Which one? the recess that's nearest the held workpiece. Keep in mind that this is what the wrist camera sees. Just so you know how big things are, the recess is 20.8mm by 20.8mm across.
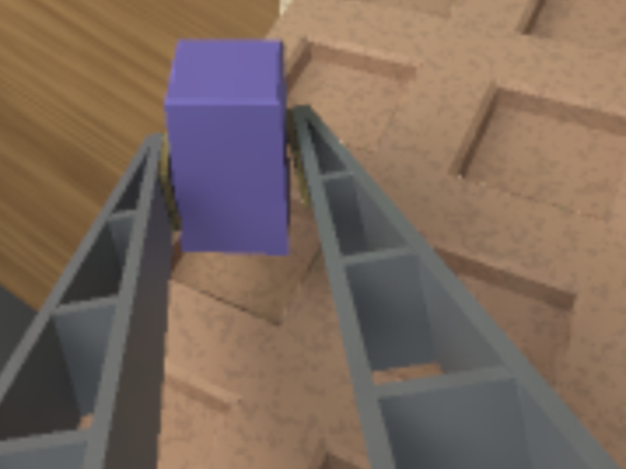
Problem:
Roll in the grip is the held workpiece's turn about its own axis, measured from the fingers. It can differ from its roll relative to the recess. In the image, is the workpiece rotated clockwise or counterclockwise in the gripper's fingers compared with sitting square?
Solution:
clockwise
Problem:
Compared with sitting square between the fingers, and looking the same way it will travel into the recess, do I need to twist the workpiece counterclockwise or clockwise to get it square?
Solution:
counterclockwise
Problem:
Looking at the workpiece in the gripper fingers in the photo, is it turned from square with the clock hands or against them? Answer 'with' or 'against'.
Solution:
with
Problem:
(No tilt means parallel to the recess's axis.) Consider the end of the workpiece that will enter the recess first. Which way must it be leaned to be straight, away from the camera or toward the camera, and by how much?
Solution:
Away from the camera, 7°
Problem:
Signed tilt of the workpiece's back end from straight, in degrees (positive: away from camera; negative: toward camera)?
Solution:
+7°
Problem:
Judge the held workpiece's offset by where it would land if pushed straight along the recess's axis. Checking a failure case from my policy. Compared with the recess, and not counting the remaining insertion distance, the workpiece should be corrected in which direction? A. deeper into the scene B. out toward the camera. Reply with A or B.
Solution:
A
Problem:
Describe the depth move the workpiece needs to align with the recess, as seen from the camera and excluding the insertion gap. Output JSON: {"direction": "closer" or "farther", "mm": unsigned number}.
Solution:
{"direction": "farther", "mm": 4.4}
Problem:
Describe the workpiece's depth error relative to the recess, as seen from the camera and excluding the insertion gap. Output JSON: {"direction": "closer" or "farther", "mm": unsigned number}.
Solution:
{"direction": "closer", "mm": 4.4}
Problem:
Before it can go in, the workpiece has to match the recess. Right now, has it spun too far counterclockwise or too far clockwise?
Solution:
counterclockwise
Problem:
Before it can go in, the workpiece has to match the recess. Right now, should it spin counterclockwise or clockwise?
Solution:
clockwise
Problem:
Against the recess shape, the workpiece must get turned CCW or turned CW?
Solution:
CW
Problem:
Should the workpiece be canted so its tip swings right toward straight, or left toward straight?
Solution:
Right
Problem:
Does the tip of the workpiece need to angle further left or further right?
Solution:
Further right
